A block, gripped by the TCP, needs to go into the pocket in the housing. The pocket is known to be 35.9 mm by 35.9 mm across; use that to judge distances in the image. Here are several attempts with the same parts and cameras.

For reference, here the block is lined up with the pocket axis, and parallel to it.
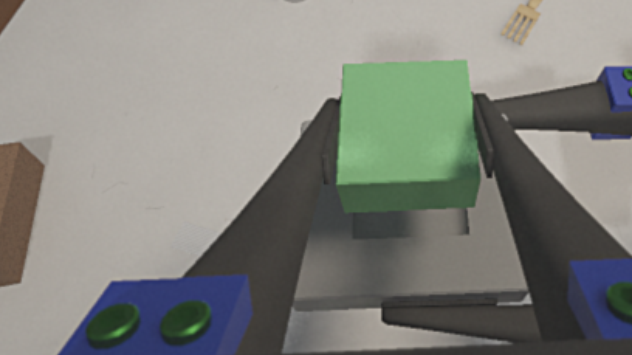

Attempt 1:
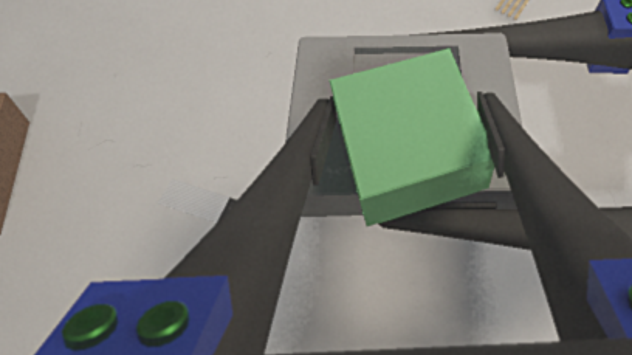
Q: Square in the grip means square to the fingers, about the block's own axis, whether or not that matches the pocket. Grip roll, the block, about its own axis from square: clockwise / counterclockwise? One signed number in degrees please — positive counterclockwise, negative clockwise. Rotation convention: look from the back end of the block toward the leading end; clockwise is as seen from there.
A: 15

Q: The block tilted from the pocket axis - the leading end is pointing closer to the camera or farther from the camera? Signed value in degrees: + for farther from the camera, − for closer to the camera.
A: 2

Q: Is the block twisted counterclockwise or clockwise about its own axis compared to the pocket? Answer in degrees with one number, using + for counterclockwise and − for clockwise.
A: 15
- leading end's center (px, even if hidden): (410, 150)
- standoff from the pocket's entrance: 1.6 mm

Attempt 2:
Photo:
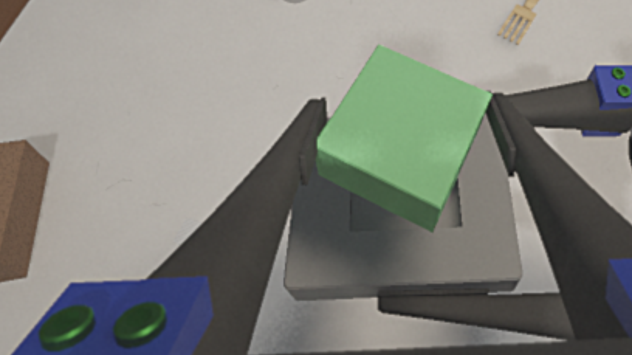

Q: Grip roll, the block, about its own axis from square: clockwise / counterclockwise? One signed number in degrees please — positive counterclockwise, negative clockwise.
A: -28

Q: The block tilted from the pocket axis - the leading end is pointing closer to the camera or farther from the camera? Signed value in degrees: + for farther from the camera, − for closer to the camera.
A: 2

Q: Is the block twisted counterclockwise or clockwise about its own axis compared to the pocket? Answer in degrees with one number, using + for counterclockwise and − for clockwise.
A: -28
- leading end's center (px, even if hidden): (402, 150)
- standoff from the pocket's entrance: 27.2 mm

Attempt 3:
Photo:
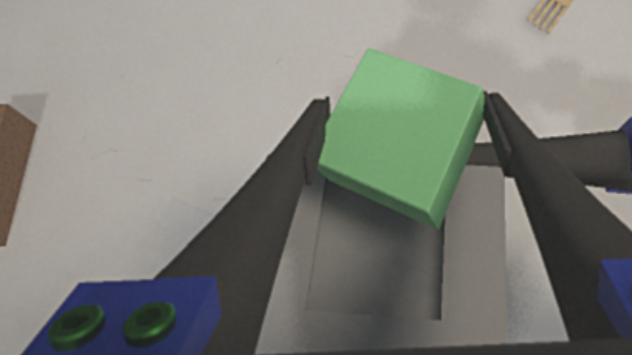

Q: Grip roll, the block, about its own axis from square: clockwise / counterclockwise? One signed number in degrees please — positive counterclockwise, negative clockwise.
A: -27

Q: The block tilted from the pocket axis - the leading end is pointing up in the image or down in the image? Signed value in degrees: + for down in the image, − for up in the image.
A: 0

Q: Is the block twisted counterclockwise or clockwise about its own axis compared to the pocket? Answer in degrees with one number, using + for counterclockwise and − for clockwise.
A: -21
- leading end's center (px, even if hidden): (408, 147)

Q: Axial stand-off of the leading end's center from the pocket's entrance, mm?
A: Can't tell exactly from nearly end-on: probably 0 to 15 mm. A side view would settle it.

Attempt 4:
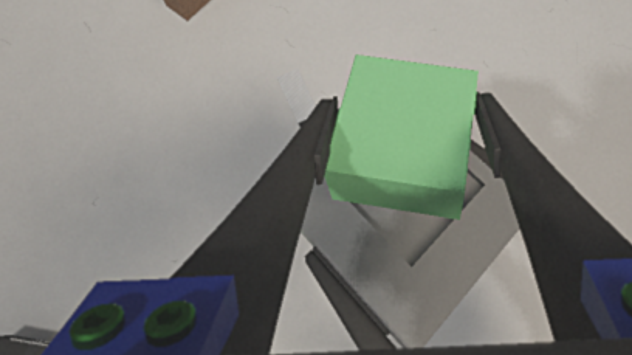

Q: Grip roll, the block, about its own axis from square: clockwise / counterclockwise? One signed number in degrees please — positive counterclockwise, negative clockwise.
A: -12

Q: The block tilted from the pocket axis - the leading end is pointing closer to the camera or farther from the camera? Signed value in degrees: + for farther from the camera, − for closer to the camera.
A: -4

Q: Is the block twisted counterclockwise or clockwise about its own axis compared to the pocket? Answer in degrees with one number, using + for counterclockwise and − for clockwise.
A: 34
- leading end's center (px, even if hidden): (406, 150)
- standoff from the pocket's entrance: 26.7 mm

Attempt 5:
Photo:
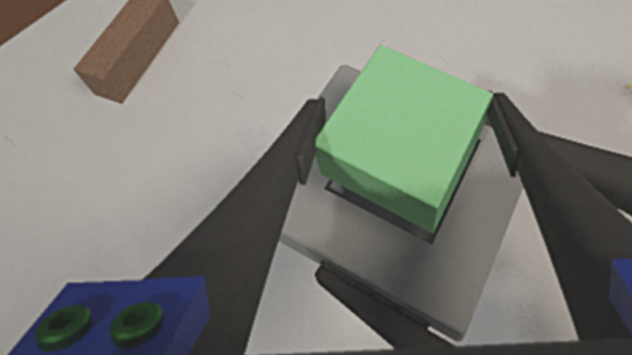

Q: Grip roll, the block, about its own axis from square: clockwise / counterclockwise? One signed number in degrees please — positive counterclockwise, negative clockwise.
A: -29

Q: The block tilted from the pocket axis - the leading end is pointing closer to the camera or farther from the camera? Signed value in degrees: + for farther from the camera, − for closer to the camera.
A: 1

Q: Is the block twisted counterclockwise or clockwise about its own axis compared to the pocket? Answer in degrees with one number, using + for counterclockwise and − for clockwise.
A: 0
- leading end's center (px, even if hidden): (405, 150)
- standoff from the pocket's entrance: 9.5 mm

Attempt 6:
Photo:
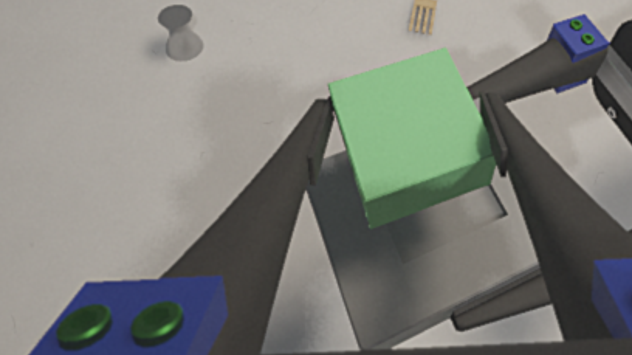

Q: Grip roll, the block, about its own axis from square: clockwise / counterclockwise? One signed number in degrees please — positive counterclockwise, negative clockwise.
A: 18

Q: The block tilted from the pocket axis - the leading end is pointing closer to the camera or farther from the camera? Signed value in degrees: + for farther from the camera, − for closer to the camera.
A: 1

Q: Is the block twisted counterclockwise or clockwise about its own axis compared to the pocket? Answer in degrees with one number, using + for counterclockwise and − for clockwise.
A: -4
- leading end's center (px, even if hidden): (410, 150)
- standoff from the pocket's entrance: 21.4 mm

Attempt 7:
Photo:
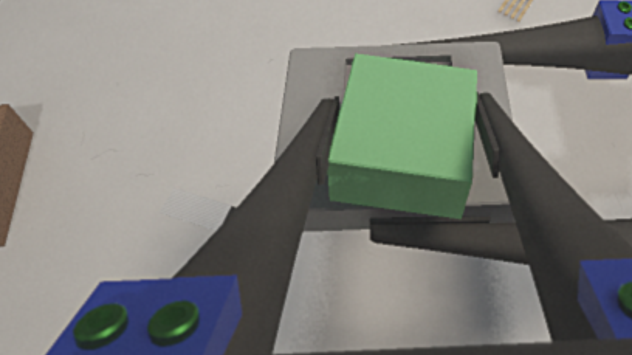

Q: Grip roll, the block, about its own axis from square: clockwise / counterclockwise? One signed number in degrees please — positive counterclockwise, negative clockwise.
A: -8

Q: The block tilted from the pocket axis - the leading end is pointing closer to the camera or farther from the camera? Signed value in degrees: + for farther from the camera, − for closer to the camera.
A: -4

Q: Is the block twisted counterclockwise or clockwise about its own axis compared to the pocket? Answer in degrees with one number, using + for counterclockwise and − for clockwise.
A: -9
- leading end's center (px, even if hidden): (403, 152)
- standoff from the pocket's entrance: 2.9 mm
